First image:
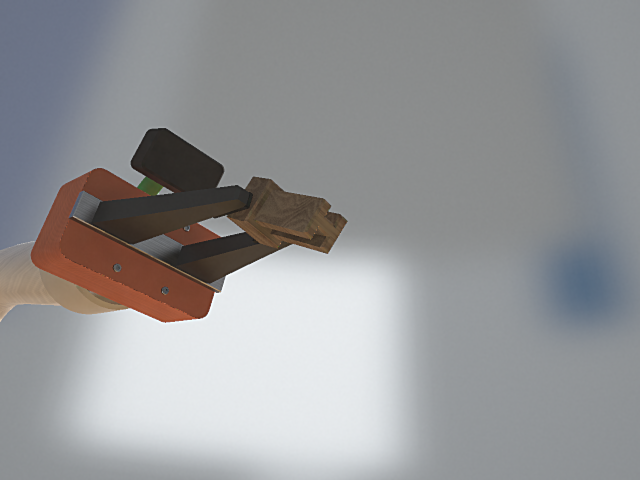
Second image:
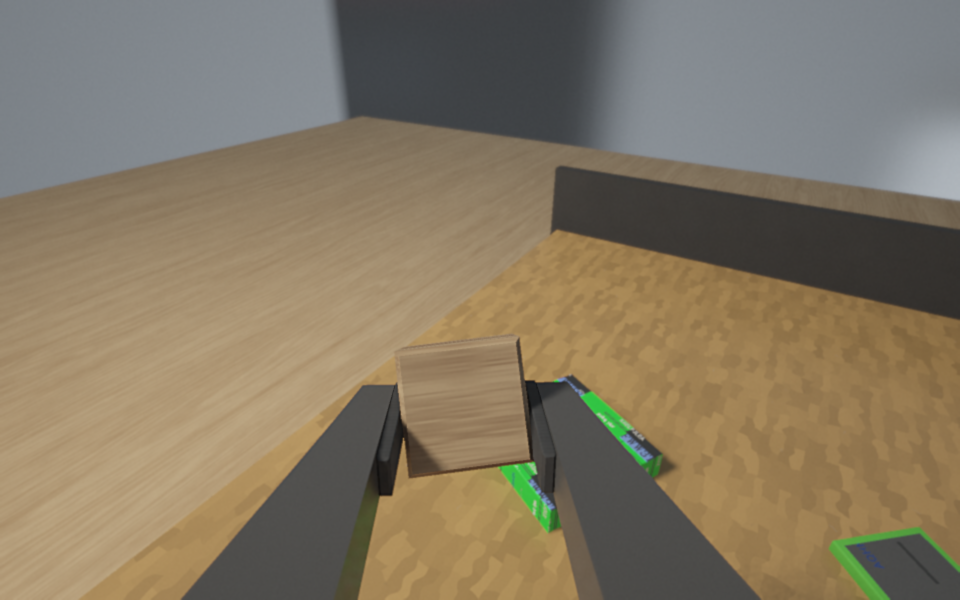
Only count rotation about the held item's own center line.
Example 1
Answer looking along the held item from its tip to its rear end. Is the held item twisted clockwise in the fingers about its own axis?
Yes

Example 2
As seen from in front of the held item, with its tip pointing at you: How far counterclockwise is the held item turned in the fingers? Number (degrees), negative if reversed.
-6

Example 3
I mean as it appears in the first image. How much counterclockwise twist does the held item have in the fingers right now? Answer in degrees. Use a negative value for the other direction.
-6

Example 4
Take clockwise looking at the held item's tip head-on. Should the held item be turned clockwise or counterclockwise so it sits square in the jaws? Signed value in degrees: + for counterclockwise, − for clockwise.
+6
